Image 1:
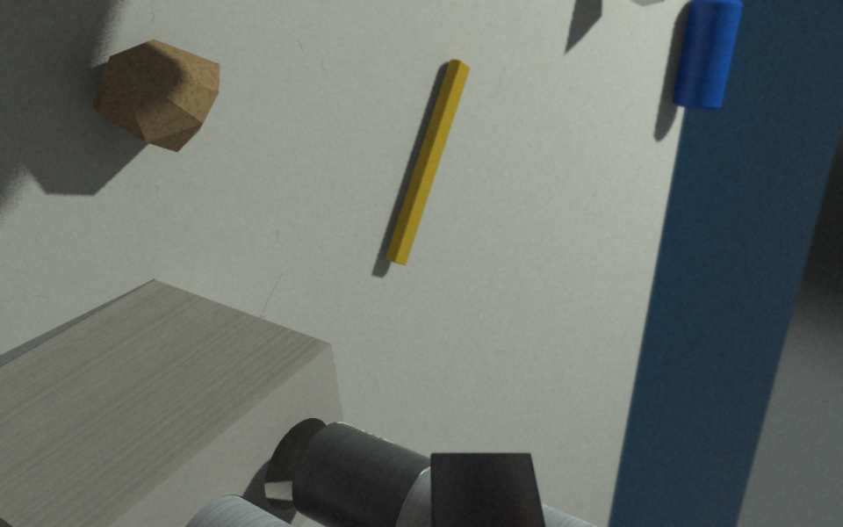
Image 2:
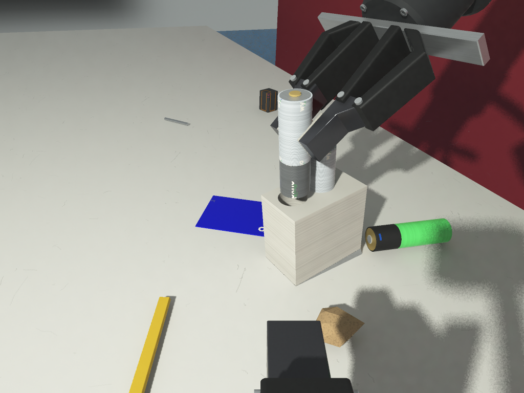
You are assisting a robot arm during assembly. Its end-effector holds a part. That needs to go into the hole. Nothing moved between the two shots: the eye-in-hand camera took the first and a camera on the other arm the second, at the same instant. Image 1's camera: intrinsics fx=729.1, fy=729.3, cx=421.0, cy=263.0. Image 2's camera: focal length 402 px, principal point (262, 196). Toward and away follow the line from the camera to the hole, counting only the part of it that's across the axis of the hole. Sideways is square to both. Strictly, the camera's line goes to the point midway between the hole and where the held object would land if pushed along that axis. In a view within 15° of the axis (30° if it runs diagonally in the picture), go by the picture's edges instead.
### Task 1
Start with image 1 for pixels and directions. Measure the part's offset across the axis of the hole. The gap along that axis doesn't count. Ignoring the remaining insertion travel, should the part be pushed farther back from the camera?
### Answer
Yes.

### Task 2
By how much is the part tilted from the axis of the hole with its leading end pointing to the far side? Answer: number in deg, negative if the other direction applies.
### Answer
1

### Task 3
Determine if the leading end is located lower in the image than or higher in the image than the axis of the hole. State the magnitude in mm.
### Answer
Higher, 2 mm

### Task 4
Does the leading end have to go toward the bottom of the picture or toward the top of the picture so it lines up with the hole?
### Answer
Down
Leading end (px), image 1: (324, 467)
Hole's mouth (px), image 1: (299, 463)
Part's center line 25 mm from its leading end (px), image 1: (419, 511)
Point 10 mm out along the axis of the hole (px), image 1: (333, 480)
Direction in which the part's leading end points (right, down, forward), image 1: [-0.83, -0.20, 0.52]
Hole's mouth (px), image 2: (292, 197)
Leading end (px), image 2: (294, 189)
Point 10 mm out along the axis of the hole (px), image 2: (292, 185)
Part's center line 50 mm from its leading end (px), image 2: (295, 125)
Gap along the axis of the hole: 8 mm
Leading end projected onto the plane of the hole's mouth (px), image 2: (295, 199)
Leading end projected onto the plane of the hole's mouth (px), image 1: (297, 455)
